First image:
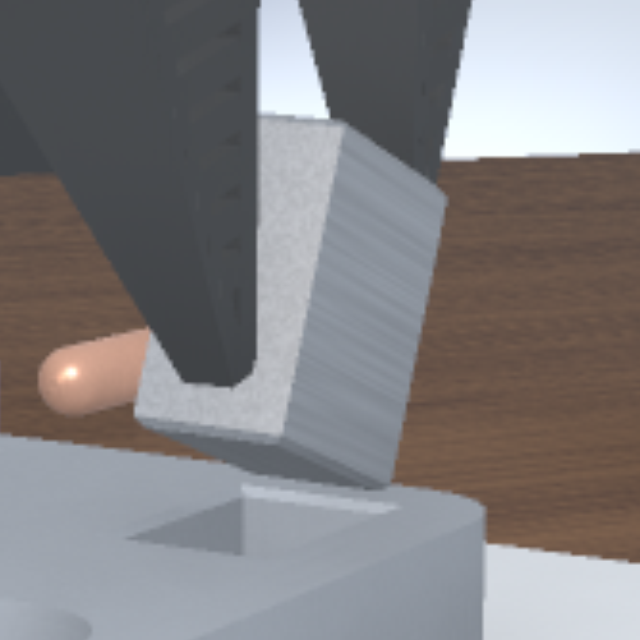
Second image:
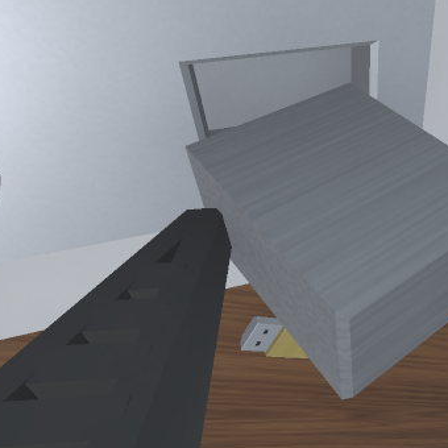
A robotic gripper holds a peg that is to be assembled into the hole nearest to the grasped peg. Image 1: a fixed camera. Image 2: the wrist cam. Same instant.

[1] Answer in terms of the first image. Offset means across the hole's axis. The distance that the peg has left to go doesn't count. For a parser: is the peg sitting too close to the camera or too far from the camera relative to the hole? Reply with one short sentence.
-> It is too close to the camera.

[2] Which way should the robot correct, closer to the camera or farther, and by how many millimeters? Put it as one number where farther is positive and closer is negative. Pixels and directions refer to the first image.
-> +4 mm

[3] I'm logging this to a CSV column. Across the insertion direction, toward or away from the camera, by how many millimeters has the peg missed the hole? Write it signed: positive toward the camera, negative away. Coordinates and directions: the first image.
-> 4

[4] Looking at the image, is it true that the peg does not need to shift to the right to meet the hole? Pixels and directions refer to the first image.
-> Yes

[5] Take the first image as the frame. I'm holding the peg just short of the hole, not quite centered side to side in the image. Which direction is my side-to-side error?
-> Rightward.

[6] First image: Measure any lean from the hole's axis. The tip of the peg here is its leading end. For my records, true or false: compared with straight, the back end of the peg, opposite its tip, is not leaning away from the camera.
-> False

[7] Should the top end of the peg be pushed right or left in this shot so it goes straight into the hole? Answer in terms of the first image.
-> Left.

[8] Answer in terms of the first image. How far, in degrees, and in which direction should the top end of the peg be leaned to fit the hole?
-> 11° to the left

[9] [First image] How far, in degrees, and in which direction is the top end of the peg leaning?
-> 11° to the right
